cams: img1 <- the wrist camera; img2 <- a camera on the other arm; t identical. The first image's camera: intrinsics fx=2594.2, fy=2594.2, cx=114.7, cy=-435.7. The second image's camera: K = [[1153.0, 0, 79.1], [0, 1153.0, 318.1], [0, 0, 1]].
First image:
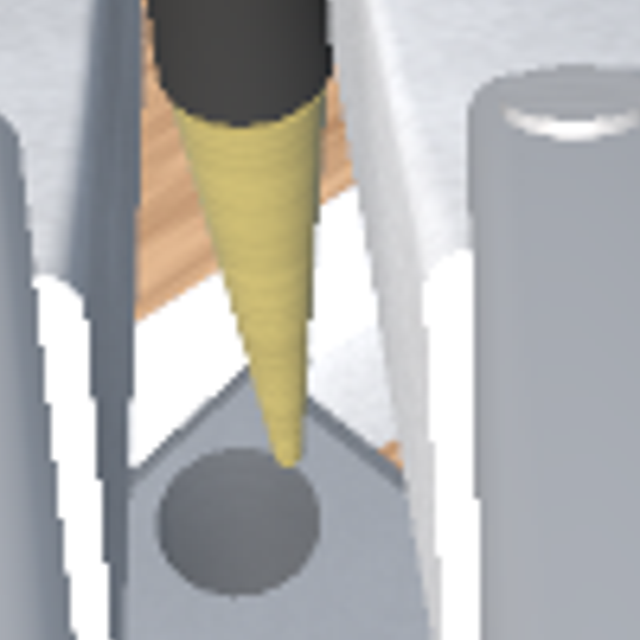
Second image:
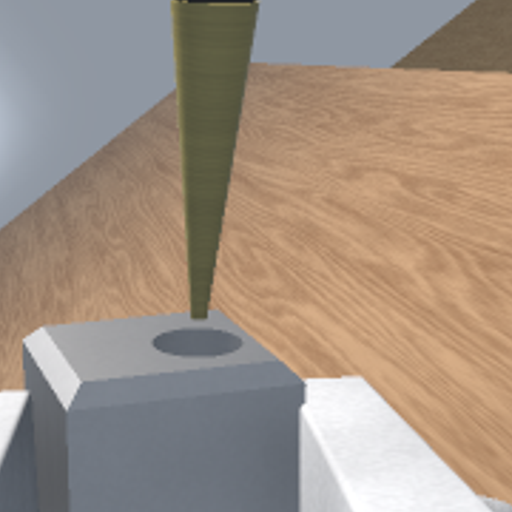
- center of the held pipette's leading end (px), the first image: (288, 454)
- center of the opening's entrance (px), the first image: (238, 520)
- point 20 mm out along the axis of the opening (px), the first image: (213, 327)
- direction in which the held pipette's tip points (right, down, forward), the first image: [0.11, 0.82, 0.57]
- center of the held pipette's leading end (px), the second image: (198, 317)
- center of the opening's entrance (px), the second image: (197, 342)
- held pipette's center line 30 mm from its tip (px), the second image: (212, 40)
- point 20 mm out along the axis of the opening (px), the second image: (198, 170)
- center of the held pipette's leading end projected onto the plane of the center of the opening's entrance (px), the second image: (198, 353)
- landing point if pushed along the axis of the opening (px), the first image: (292, 492)
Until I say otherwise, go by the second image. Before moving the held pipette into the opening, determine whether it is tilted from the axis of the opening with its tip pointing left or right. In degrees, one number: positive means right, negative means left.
-2
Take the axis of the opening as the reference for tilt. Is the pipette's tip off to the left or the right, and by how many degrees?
The left, 2°
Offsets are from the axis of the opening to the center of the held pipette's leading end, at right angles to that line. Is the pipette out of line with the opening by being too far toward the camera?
Yes
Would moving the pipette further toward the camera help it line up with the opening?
No
